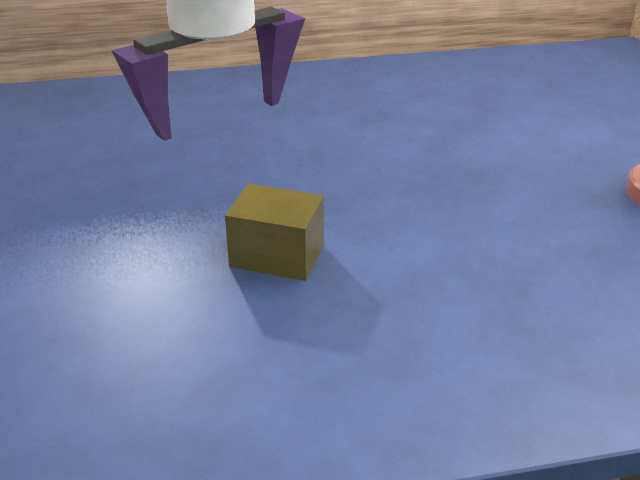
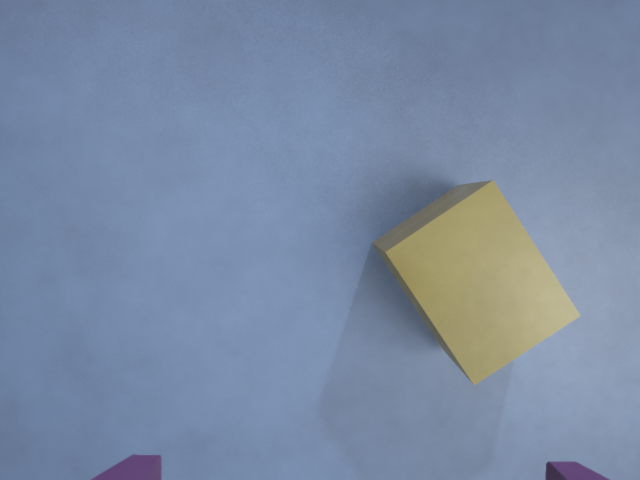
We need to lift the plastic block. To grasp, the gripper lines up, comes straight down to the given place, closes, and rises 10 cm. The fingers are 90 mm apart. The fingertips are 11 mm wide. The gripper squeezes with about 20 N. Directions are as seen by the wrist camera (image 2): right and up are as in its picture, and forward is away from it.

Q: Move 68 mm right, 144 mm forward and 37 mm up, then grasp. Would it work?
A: Yes.
